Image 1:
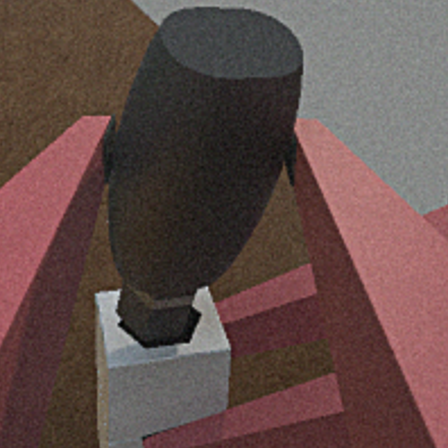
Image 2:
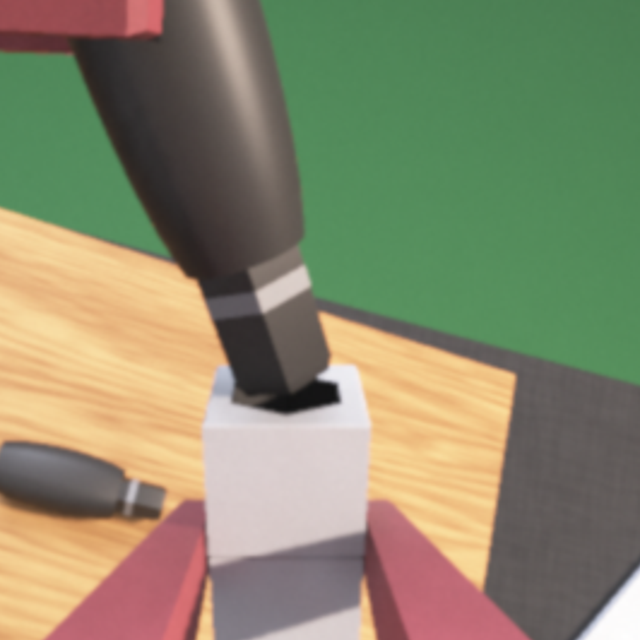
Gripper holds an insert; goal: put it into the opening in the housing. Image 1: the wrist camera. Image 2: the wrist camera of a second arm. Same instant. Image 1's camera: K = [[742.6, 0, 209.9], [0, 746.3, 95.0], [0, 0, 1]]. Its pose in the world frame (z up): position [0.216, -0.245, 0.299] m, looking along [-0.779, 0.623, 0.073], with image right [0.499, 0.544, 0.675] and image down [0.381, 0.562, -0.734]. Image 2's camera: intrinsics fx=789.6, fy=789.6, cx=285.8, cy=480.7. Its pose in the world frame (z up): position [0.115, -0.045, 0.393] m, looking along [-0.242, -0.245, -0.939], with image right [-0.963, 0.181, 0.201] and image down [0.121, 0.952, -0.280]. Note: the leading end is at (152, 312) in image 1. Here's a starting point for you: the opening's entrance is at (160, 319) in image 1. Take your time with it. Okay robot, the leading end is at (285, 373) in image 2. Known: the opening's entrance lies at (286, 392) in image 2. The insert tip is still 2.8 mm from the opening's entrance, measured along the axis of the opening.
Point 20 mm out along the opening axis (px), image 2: (286, 283)
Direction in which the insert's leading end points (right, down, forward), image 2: [0.30, 0.80, 0.52]
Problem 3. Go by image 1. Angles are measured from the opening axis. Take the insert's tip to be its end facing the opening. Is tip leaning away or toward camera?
away
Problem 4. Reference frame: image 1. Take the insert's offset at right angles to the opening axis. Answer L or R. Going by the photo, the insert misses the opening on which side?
L
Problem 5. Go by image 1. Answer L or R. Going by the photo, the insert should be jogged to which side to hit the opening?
R
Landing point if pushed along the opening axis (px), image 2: (285, 388)
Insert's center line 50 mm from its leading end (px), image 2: (187, 87)
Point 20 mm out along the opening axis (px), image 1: (162, 257)
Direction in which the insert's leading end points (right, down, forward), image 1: [-0.22, 0.75, 0.63]
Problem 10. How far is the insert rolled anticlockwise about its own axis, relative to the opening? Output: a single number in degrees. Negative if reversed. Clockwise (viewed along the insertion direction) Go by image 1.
5.5
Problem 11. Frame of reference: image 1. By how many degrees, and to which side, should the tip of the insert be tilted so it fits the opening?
9.1° to the right
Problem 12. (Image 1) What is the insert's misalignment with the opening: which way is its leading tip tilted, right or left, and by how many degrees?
Left, 9.1 degrees
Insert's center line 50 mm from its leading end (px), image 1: (190, 183)
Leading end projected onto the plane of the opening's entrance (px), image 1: (152, 320)
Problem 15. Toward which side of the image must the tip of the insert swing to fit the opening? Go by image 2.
Left
